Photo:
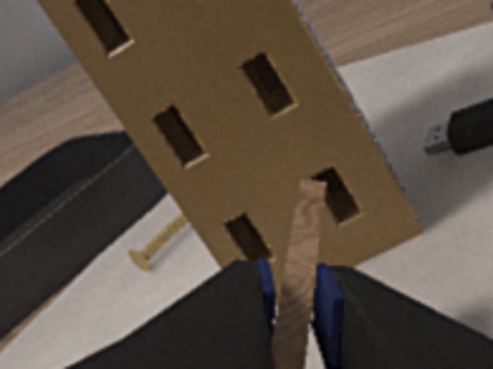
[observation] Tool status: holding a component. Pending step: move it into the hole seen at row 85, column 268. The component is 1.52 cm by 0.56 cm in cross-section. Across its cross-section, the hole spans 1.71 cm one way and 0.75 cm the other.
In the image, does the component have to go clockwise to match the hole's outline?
No.
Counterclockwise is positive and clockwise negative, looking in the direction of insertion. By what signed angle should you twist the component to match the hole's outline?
+34°
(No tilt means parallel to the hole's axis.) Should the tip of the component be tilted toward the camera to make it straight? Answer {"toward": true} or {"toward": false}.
{"toward": false}
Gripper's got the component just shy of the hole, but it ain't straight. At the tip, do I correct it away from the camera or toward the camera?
Away
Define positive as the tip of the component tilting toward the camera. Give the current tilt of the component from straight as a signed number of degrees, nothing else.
3
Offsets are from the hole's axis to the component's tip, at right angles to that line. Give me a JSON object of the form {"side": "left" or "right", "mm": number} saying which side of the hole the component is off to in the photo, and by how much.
{"side": "right", "mm": 5.2}
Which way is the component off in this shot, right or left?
It's off to the right.
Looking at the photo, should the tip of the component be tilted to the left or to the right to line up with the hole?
To the left.
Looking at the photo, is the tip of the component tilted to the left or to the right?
To the right.
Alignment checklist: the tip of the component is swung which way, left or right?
right
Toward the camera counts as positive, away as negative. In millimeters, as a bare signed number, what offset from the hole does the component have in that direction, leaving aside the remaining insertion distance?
-18.6
